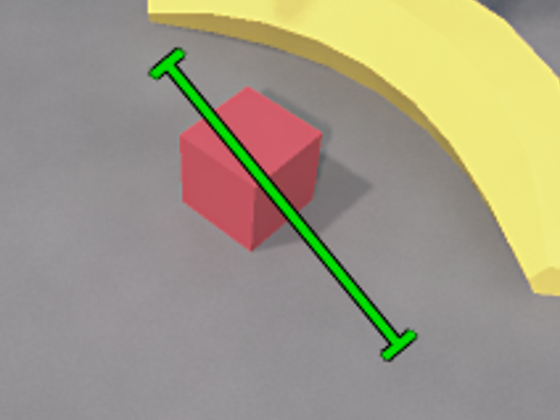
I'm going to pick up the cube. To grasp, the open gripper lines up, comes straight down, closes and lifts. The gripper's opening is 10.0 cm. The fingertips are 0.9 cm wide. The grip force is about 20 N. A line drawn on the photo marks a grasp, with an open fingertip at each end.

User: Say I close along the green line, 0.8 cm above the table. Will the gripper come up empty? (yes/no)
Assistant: no
